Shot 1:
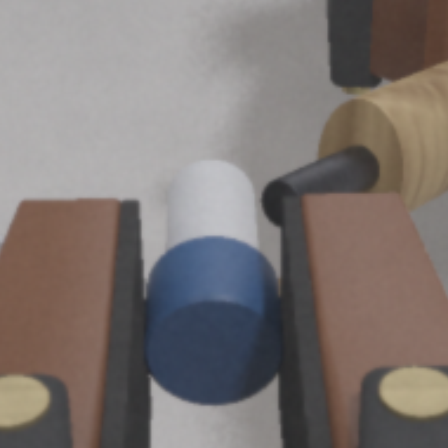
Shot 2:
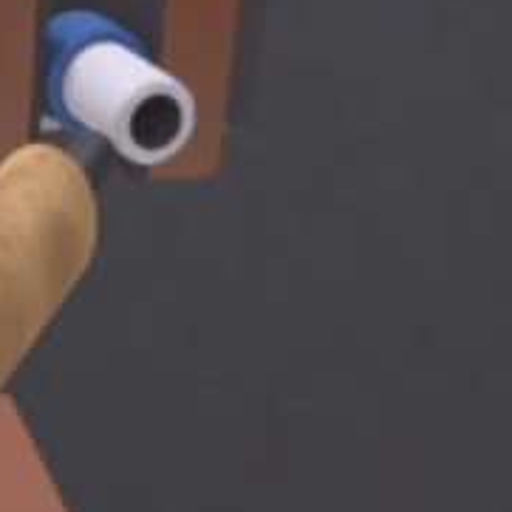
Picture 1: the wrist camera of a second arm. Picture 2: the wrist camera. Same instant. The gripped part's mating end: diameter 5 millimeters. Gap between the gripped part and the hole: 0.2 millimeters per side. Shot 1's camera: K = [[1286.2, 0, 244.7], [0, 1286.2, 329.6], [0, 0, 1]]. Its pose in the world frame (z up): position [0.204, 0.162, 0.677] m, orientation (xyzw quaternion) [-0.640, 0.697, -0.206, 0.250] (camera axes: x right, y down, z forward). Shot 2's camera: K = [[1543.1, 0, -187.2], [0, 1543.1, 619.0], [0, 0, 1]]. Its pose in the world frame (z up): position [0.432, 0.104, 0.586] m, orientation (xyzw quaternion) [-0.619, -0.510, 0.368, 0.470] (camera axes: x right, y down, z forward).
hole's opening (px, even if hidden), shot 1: [210, 196]
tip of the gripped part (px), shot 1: [281, 204]
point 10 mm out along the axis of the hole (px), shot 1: [209, 144]
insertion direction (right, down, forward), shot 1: [0.03, 0.60, -0.80]
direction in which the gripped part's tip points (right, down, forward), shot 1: [-0.59, 0.34, -0.73]
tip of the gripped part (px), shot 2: [93, 153]
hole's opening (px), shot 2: [155, 122]
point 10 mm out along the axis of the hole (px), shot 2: [197, 151]
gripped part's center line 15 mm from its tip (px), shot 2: [37, 226]
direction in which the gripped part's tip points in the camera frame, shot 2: [0.45, -0.62, 0.64]
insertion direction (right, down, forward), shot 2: [-0.19, -0.53, 0.82]
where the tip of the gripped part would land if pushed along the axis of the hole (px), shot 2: [87, 149]
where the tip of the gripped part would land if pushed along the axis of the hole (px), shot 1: [282, 213]
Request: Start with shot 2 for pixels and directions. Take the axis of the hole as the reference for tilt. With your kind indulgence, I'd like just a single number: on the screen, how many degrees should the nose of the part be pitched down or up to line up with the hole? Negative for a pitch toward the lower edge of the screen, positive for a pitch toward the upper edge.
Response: -10°
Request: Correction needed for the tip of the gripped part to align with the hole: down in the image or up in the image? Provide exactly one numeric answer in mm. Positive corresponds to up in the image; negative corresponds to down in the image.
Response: 2.2
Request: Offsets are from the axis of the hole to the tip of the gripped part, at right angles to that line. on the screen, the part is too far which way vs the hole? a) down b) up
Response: a
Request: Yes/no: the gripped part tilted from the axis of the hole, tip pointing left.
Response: no
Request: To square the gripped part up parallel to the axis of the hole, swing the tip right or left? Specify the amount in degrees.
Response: 38° left
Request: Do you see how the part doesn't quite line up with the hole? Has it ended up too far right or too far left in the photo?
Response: It's ended up too far left.
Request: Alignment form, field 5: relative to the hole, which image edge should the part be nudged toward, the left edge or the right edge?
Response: Right edge
